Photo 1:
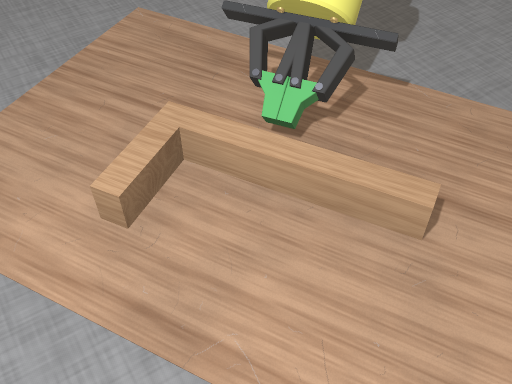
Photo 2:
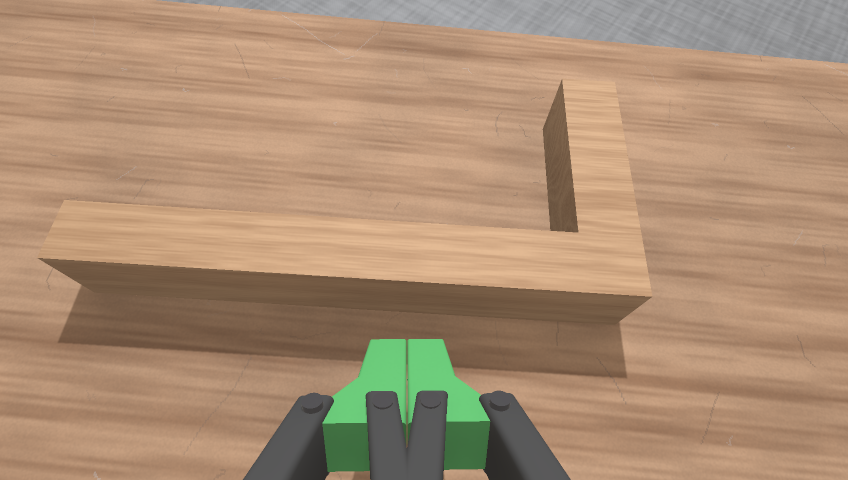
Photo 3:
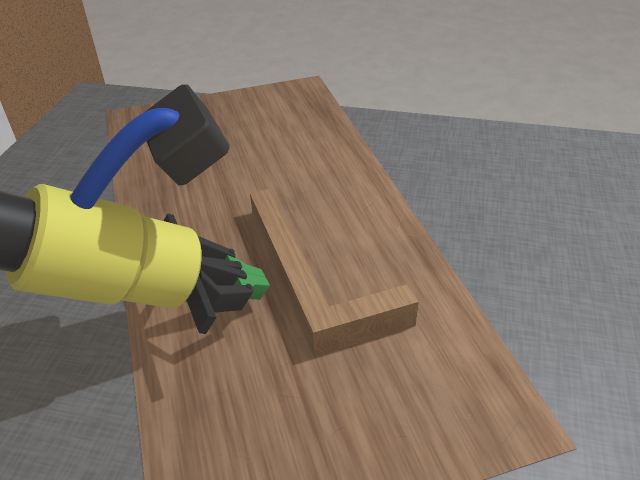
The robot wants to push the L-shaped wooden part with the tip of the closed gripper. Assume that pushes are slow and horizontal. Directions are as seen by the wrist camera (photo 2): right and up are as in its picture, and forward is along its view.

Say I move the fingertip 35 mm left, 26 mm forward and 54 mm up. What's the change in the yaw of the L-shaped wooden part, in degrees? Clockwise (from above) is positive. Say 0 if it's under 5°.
26

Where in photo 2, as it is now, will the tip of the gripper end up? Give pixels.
(301, 174)

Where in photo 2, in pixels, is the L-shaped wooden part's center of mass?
(421, 239)

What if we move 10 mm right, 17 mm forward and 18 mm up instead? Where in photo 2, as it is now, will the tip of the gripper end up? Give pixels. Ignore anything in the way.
(440, 289)

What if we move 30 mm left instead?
(295, 361)

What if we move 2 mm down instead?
(406, 367)
